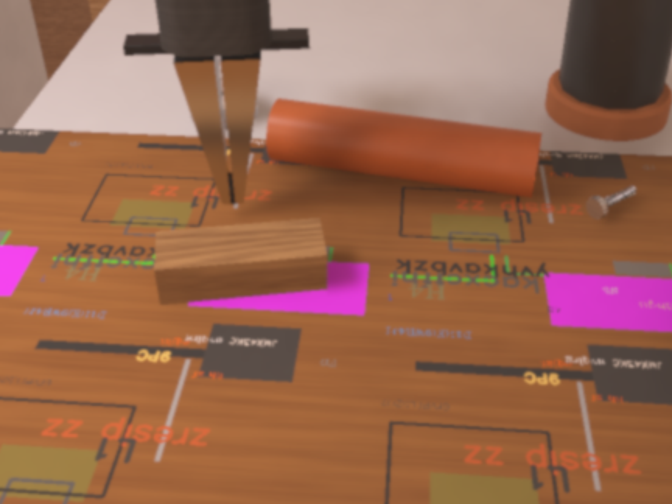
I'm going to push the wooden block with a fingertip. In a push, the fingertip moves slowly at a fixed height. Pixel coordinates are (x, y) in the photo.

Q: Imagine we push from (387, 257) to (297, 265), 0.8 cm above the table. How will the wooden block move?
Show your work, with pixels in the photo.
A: In the photo, it goes mostly left.
The center of mass is at (241, 260). Projected to the push's height, it's at (242, 266).
The push's line passes through the center of mass.
Pushing left, through the center of mass, slides it with almost no turn.
Answer: It slides along with almost no turn.
